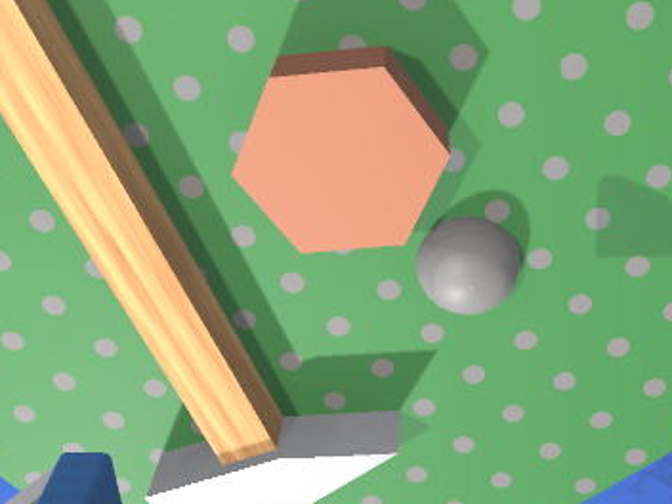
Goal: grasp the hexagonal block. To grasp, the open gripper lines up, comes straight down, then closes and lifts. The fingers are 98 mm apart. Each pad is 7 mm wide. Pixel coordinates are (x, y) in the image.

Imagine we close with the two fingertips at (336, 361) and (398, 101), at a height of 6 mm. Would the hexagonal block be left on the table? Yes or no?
Yes
